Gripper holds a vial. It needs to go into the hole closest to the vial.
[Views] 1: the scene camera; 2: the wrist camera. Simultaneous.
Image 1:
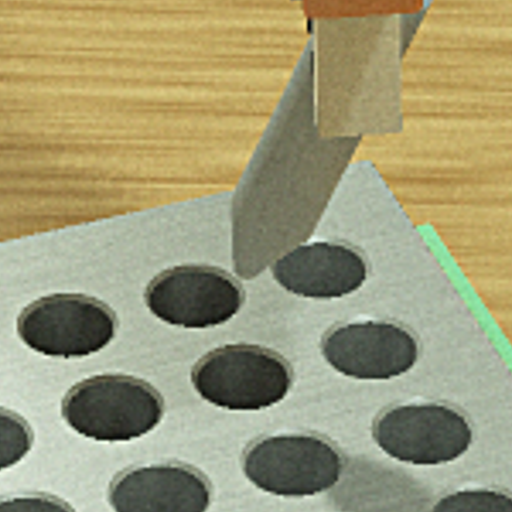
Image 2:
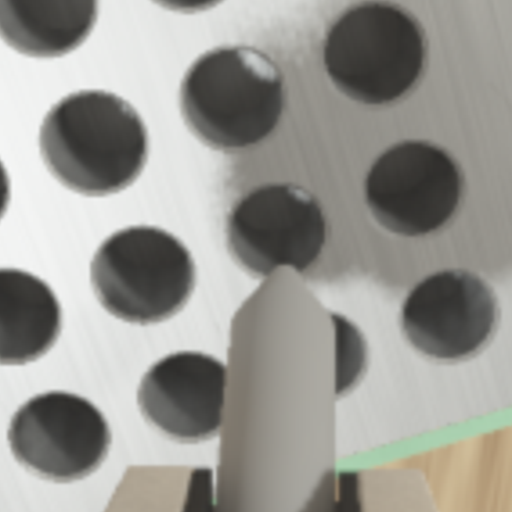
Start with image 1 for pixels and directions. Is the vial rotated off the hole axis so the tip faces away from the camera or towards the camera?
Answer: Away
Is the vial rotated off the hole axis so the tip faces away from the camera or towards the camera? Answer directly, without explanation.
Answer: Away
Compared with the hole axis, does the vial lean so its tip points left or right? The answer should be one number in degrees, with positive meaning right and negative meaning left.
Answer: -20
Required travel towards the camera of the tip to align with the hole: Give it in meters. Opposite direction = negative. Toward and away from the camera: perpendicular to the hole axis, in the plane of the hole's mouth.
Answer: 0.000
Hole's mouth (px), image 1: [243, 376]
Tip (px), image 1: [243, 271]
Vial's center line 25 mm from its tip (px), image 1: [305, 148]
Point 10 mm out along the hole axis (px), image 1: [243, 324]
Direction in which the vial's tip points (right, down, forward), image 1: [-0.32, 0.66, 0.68]
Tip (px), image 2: [284, 274]
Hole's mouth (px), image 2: [277, 233]
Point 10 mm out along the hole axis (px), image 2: [281, 253]
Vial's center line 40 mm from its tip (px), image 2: [275, 501]
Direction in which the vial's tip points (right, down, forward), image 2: [0.01, -0.63, 0.78]
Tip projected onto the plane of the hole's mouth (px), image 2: [277, 232]
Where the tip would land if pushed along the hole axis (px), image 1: [241, 376]
